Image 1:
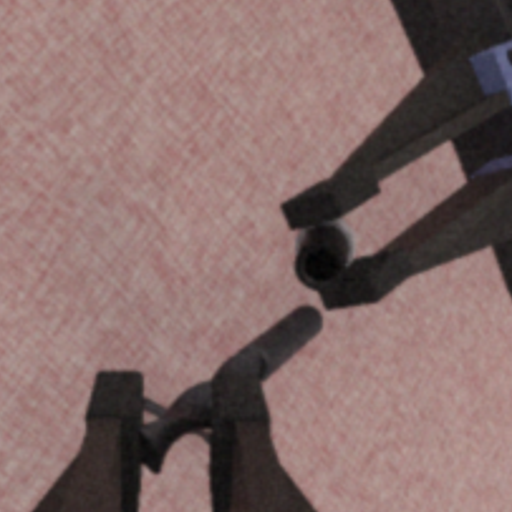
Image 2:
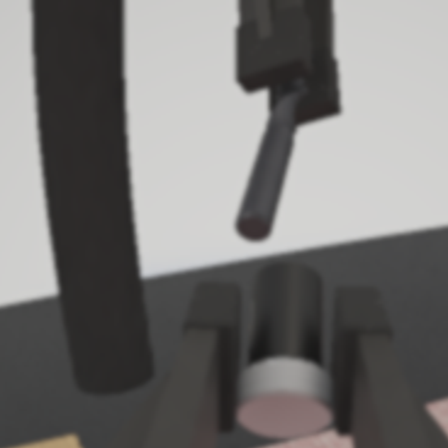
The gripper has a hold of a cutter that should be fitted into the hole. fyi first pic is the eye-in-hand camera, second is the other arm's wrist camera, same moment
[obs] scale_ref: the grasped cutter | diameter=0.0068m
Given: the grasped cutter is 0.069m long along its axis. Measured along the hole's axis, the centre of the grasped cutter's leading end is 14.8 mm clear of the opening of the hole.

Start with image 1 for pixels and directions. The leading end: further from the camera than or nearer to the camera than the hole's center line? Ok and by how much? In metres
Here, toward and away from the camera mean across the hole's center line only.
Further, 0.008 m
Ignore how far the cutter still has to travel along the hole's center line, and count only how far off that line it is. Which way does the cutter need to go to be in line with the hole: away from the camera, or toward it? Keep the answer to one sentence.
It needs to go toward the camera.
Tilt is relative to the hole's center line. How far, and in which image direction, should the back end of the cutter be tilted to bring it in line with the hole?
14° to the right
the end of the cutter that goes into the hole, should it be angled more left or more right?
left
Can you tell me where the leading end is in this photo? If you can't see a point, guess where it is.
x=308, y=320
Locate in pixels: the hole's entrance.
x=320, y=266
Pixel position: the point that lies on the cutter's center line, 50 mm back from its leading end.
x=205, y=404
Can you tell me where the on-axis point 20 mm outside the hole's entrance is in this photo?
x=314, y=291
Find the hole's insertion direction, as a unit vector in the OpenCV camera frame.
[0.19, -0.41, 0.89]
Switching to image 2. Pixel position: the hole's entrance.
x=287, y=283
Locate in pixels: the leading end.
x=252, y=229
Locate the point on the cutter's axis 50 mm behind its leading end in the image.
x=291, y=93
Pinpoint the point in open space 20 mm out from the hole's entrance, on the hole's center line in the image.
x=289, y=191
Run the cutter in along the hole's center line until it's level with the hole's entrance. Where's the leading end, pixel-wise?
x=248, y=298
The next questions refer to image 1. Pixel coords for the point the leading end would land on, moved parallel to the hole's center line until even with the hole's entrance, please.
x=313, y=299
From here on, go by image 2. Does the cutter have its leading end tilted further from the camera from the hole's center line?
No
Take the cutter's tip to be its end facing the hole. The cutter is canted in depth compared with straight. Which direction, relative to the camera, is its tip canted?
Toward the camera
